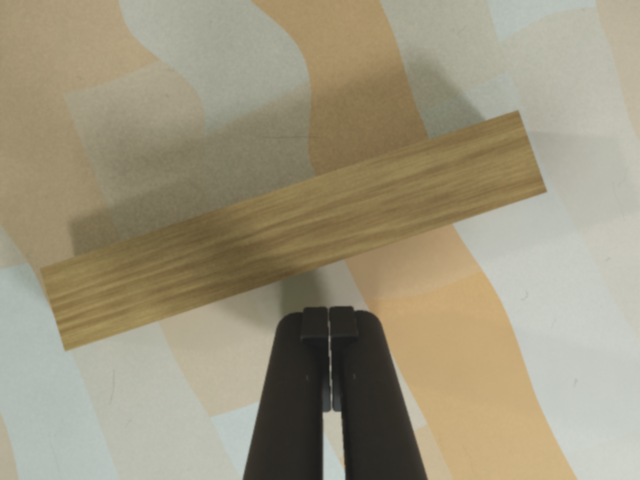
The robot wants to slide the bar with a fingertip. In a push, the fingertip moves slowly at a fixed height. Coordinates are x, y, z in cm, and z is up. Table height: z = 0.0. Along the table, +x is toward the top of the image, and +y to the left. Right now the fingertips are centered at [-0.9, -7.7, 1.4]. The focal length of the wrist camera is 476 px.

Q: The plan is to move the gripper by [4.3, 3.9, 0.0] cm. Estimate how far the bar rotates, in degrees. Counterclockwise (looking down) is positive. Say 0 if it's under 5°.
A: -27
